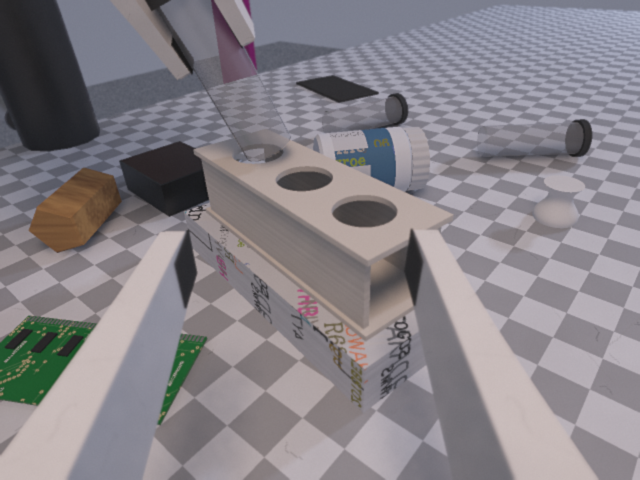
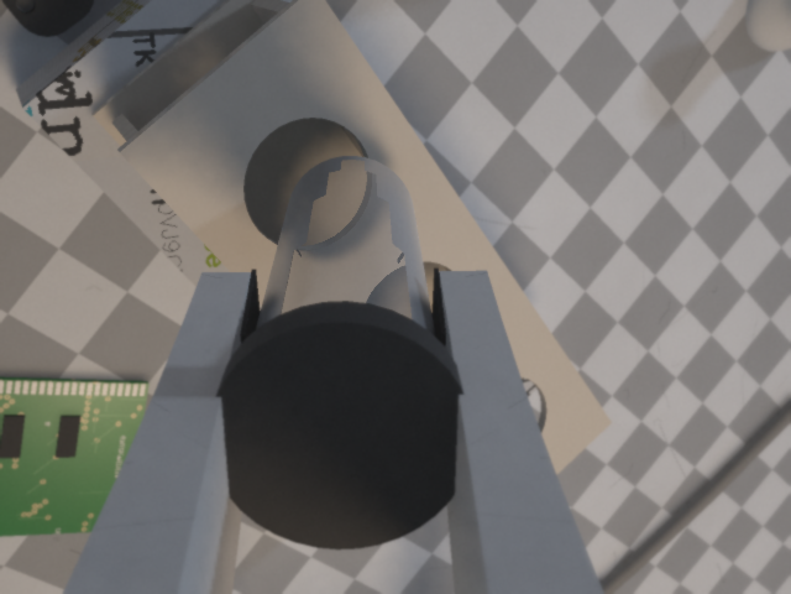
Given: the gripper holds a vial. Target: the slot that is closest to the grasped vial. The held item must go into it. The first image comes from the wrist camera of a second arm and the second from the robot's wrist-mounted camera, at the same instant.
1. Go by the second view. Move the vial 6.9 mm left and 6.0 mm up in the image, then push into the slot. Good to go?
No. Swing the vial's tail end 23° right, pivoting on its tip. Then make that move, and push it straight in.
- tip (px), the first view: [269, 148]
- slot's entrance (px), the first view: [257, 153]
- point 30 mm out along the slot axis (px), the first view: [251, 95]
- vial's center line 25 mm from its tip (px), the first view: [244, 104]
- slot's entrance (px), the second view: [309, 185]
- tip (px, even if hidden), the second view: [351, 216]
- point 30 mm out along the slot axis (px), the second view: [369, 228]
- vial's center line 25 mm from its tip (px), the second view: [349, 261]
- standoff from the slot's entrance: 4.5 mm
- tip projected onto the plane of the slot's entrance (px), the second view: [342, 210]
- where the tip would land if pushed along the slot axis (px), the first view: [270, 157]
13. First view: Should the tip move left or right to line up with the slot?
left
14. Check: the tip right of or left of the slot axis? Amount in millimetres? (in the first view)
6.3 mm right
